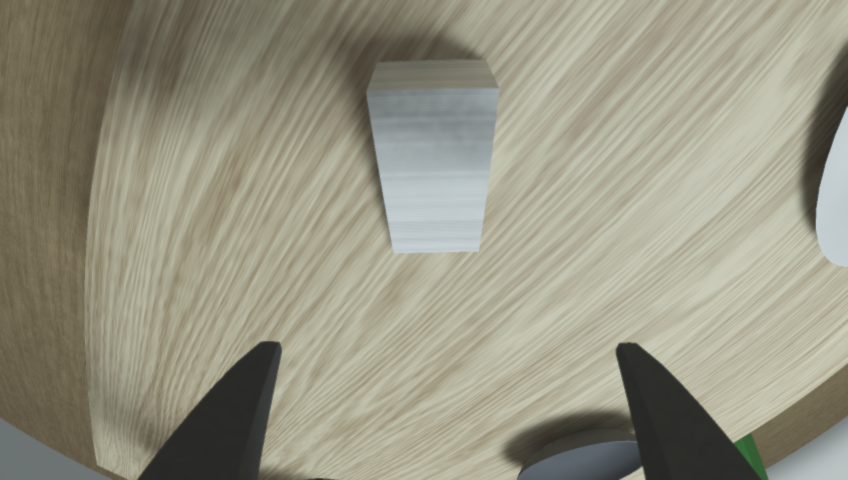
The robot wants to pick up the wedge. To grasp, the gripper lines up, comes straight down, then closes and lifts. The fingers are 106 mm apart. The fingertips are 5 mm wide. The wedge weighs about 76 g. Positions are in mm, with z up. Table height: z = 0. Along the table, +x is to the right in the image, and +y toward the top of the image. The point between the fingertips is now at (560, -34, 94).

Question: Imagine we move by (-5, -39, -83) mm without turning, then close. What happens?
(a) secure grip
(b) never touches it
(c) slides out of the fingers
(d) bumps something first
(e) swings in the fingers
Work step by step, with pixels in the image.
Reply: Open fingertips: (326, 260) and (536, 263)
Their height above the table: 11 mm
Way in: clear.
Between the pads: nothing. They close 7 mm short of it.
Answer: b

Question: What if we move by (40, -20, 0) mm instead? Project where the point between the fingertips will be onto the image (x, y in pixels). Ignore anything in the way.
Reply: (565, 382)

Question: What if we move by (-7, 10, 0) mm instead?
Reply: (430, 331)
